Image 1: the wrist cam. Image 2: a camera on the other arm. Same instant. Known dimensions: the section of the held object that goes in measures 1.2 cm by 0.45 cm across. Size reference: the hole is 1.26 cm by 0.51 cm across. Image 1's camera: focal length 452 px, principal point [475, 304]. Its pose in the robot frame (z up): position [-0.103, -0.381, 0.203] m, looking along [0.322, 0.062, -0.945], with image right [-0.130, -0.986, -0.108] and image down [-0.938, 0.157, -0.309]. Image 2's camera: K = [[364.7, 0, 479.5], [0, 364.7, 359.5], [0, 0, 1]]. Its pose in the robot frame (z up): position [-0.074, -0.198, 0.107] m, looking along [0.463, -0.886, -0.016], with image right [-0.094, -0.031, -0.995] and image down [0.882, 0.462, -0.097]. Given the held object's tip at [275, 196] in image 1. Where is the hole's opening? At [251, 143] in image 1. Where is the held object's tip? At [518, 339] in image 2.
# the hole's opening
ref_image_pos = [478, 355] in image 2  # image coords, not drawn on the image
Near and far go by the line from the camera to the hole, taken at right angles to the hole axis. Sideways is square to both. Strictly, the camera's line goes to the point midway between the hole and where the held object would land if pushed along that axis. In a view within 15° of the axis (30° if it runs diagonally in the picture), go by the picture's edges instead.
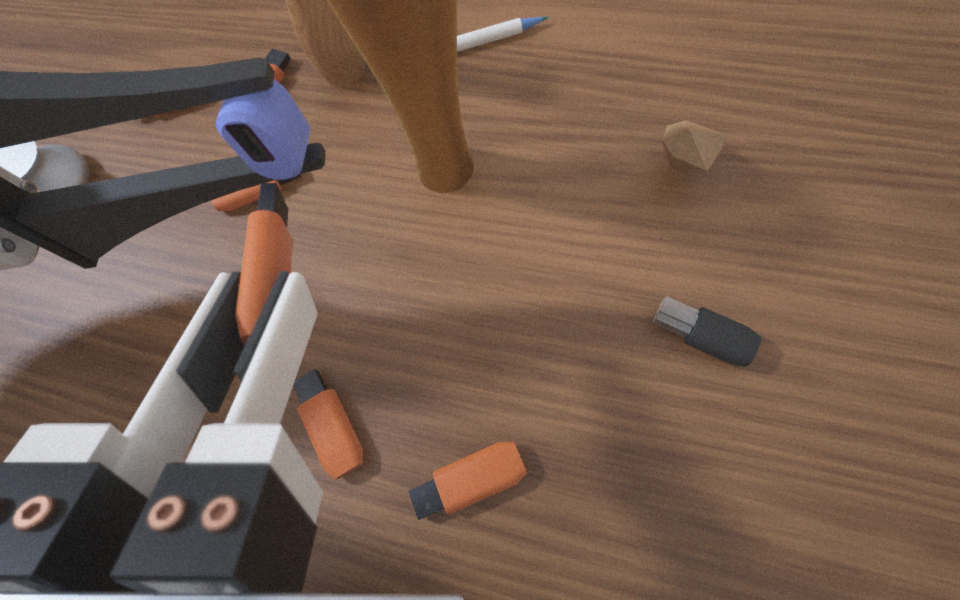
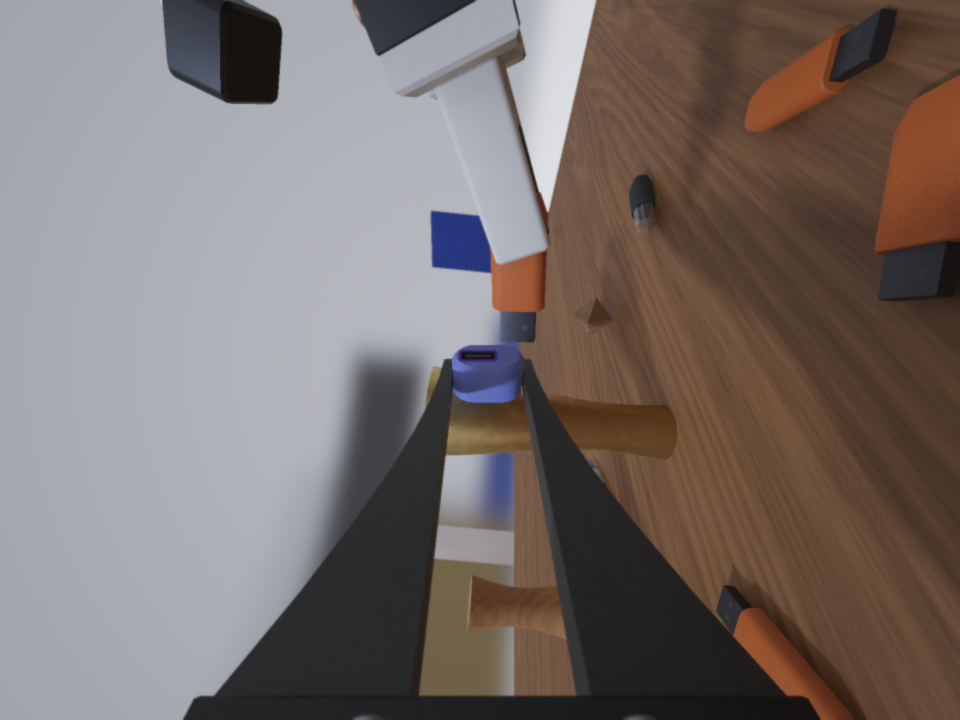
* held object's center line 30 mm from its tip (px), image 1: [266, 283]
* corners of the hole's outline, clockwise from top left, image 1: [228, 127], [245, 126], [272, 158], [256, 160]
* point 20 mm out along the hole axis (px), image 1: [233, 204]
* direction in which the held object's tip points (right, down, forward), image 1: [-0.12, -0.89, 0.45]
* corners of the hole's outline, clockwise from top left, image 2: [461, 351], [495, 351], [495, 359], [461, 359]
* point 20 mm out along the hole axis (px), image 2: [478, 307]
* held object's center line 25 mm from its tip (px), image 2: [518, 270]
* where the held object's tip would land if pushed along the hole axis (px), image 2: [516, 355]
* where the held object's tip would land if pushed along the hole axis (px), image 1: [279, 177]
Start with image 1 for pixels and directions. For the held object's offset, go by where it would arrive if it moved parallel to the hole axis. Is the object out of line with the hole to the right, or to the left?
right
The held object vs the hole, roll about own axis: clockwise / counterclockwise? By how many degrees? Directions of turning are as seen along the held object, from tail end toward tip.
clockwise, 13°
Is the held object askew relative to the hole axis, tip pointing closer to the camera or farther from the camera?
farther
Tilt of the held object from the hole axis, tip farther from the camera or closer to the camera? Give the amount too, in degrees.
farther, 8°
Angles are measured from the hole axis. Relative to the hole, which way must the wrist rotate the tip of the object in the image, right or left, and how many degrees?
Right, 6 degrees
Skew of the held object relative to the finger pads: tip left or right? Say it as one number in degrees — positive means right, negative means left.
-7
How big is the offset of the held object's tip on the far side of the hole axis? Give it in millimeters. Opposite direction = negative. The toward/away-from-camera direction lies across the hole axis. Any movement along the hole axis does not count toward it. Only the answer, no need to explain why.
10.8
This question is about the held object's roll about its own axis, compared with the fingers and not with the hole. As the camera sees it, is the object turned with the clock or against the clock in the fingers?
with
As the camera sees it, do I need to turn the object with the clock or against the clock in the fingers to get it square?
against
